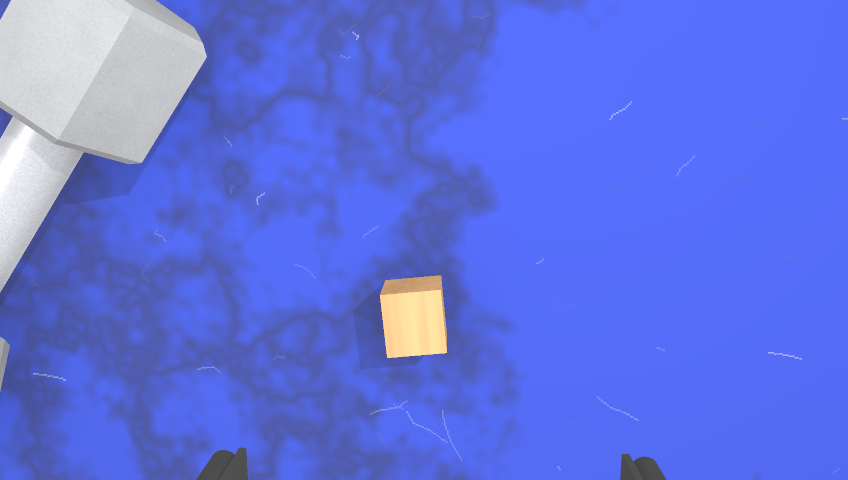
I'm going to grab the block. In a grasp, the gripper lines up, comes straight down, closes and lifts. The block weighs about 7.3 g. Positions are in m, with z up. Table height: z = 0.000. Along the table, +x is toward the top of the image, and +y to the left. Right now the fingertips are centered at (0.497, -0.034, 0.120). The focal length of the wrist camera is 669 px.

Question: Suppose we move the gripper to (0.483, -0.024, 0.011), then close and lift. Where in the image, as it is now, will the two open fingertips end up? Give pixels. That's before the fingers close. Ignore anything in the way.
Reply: (306, 356) and (521, 359)

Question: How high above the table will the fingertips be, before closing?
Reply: 0.011 m

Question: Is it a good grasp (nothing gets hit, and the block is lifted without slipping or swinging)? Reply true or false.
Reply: false

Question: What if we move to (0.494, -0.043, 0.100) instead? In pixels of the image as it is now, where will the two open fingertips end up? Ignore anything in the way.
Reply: (308, 440) and (637, 445)

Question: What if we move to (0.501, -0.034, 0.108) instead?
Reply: (261, 430) and (608, 435)

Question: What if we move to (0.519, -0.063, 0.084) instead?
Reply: (387, 327) and (699, 330)

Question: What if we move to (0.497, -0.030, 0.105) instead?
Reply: (253, 438) and (590, 443)

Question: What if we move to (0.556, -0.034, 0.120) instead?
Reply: (234, 212) and (635, 214)
